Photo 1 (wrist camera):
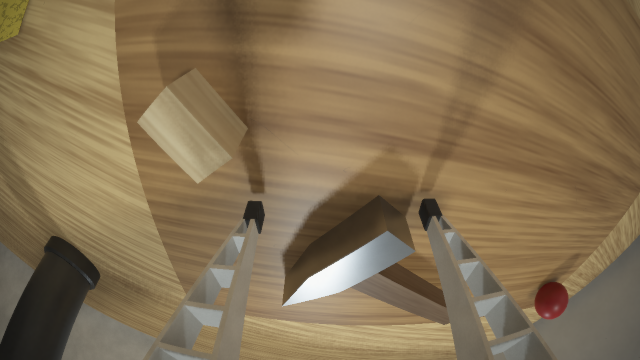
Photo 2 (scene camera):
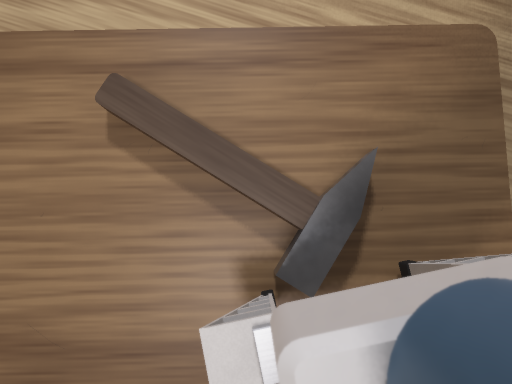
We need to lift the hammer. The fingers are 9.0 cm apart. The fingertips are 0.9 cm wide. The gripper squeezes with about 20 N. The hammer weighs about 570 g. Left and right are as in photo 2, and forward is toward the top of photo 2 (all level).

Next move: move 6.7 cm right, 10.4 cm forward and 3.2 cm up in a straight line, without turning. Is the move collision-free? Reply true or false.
false
